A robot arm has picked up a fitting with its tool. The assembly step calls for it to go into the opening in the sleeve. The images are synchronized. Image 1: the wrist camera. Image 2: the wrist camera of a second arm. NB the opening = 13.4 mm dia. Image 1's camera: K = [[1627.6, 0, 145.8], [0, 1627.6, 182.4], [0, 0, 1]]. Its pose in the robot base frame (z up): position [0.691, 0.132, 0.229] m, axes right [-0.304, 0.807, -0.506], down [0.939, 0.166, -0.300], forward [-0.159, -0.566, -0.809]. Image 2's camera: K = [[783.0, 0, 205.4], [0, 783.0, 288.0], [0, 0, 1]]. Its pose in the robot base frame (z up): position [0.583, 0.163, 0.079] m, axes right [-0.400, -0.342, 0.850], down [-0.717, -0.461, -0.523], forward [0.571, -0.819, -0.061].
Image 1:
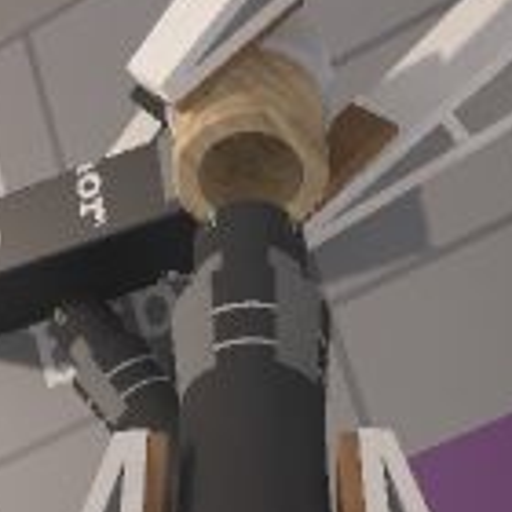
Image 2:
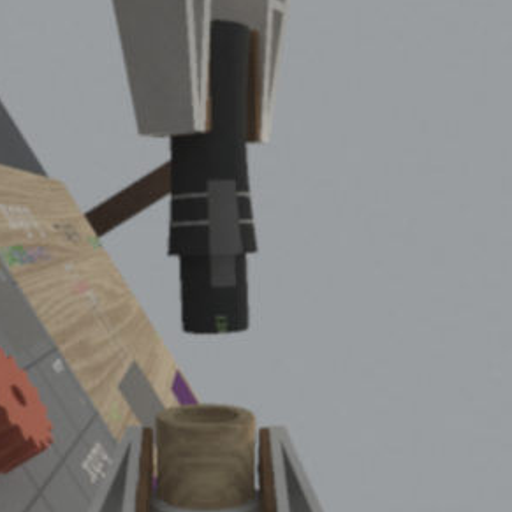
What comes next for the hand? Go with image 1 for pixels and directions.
Swing the fitting's back end 2.8 degrees toward the viewer, pivoting on its tip. Shift the fitting 2 mm away from the viewer. Then push it straight in.
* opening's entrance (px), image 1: (250, 176)
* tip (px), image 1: (249, 241)
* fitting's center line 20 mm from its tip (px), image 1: (251, 357)
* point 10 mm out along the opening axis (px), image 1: (251, 221)
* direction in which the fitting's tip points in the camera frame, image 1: [0.04, -0.60, 0.80]
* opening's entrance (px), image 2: (205, 414)
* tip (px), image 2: (215, 330)
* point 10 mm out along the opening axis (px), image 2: (205, 364)
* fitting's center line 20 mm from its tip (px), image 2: (211, 227)
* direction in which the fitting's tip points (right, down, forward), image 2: [0.04, 1.00, 0.06]
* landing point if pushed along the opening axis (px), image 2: (215, 416)
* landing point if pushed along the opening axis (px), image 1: (248, 162)
